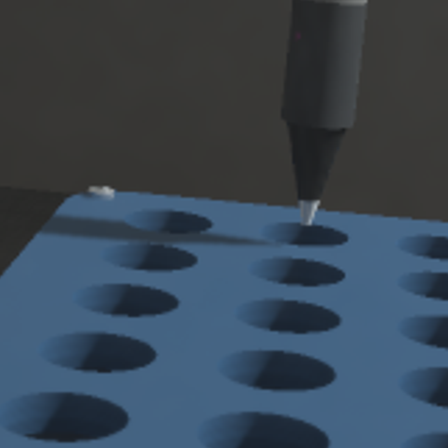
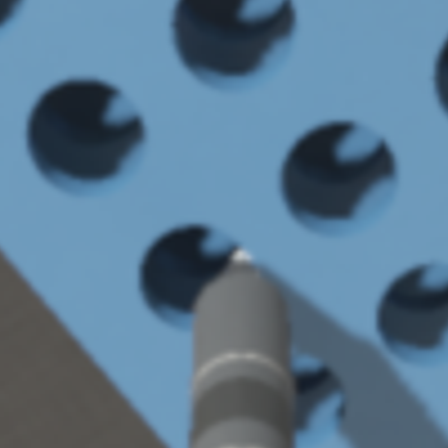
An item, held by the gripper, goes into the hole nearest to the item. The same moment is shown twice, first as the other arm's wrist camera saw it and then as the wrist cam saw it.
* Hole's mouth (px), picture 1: [303, 234]
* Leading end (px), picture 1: [306, 224]
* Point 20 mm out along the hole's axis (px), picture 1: [313, 122]
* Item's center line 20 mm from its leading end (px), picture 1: [318, 109]
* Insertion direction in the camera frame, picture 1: [-0.08, 0.98, 0.16]
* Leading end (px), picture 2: [241, 256]
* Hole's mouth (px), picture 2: [194, 279]
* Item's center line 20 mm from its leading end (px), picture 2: [241, 326]
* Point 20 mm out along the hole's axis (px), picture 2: [192, 351]
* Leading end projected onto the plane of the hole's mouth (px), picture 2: [241, 242]
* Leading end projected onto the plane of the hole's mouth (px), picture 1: [304, 246]
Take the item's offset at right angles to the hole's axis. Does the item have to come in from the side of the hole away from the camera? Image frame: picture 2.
No
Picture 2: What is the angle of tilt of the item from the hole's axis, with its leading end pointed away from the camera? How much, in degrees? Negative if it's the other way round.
1
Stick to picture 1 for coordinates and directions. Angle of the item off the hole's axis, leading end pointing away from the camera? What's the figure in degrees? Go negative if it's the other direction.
0
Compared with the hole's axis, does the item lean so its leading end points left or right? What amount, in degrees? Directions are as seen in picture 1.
1° left
